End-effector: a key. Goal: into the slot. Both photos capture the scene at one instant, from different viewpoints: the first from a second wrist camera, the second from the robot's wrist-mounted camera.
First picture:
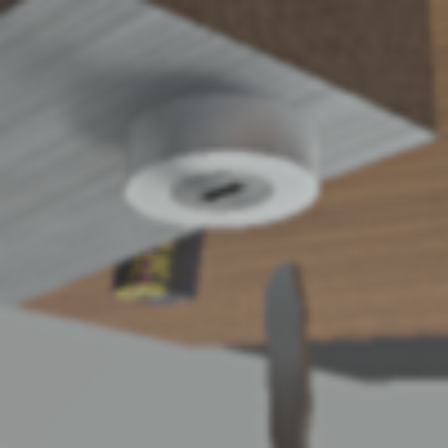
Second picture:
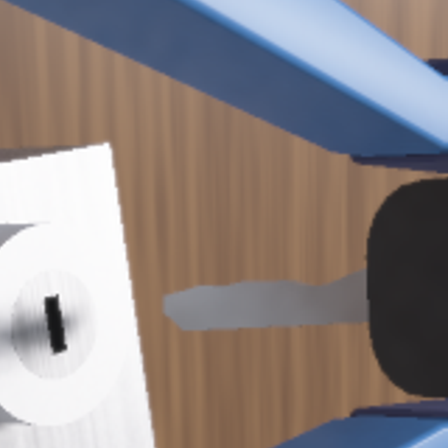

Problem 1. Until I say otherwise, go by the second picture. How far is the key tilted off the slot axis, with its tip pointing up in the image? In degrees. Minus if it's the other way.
-3.1
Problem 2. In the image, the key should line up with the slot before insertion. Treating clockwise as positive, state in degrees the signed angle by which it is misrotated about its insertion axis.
+12.0°
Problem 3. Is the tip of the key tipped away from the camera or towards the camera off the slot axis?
away
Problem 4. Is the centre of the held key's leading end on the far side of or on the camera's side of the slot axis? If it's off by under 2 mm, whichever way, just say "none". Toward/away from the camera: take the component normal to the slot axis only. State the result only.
far side
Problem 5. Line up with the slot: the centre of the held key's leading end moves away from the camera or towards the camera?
towards
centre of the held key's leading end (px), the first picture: (288, 265)
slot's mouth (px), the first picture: (221, 191)
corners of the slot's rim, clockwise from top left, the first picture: (195, 197), (234, 181), (248, 186), (209, 202)
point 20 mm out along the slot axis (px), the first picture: (224, 354)
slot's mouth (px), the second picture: (55, 324)
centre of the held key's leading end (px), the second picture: (170, 304)
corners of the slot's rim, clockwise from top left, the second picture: (42, 298), (58, 293), (67, 350), (51, 355)
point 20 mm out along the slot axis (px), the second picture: (190, 328)
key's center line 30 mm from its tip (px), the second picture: (368, 292)
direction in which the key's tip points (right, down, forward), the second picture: [-0.83, 0.05, 0.56]
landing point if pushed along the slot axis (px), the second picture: (129, 303)
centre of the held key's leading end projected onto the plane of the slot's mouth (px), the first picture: (287, 215)
